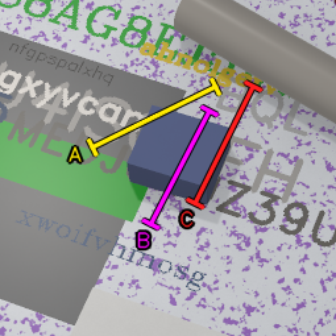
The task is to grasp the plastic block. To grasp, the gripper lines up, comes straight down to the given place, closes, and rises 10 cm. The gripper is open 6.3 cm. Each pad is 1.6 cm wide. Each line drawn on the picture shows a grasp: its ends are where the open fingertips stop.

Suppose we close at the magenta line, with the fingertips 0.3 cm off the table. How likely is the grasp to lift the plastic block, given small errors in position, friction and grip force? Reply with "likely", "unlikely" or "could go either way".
likely
